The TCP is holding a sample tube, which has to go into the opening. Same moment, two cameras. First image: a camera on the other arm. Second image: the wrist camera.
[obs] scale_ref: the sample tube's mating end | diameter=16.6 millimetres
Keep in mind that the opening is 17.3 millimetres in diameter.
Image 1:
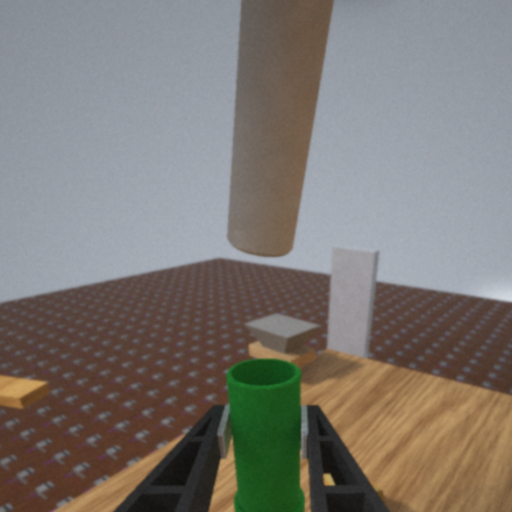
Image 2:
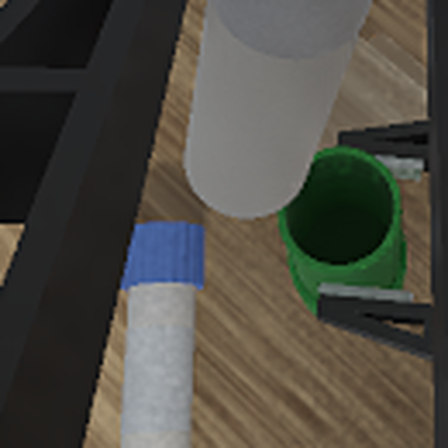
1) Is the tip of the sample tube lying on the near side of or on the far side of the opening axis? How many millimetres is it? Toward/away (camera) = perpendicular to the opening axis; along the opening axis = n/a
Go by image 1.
11.5 mm to the far side
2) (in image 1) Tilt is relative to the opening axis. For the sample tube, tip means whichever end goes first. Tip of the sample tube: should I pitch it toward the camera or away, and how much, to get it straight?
Toward, 11.1°
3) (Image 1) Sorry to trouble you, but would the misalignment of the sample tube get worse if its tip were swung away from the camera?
Yes
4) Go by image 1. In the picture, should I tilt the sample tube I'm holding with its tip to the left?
No
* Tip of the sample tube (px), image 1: [259, 245]
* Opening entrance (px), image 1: [263, 371]
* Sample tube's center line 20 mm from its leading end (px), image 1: [270, 152]
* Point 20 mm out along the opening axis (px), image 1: [260, 294]
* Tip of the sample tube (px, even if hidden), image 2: [246, 160]
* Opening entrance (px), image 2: [339, 208]
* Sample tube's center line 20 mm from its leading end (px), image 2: [262, 97]
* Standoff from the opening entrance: 29.4 mm
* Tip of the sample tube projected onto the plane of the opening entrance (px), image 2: [266, 204]
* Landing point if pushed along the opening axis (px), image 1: [264, 355]
